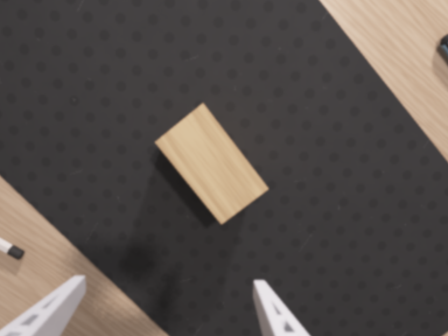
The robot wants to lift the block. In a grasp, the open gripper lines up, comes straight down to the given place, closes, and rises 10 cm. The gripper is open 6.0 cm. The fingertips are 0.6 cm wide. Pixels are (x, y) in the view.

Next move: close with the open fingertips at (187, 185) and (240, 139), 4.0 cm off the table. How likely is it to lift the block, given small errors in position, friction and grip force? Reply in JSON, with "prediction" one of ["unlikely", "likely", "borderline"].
{"prediction": "likely"}
